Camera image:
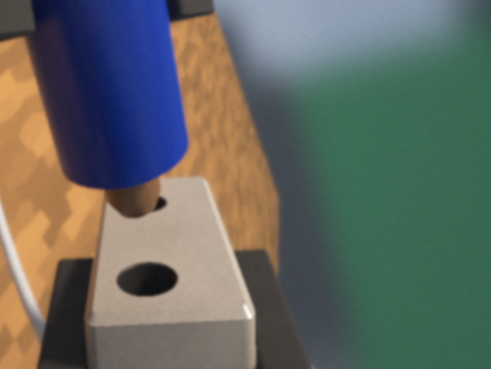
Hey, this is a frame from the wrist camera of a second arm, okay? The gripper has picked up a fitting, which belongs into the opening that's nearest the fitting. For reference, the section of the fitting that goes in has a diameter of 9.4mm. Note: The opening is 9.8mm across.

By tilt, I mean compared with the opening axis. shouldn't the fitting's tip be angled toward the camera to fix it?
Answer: yes
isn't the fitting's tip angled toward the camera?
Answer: no
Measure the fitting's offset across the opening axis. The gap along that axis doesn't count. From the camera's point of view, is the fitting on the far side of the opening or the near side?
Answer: The far side
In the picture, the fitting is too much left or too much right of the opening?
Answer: Too much left
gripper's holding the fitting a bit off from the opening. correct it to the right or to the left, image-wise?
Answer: to the right
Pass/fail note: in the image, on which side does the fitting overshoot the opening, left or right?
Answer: Left
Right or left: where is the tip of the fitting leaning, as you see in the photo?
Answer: right
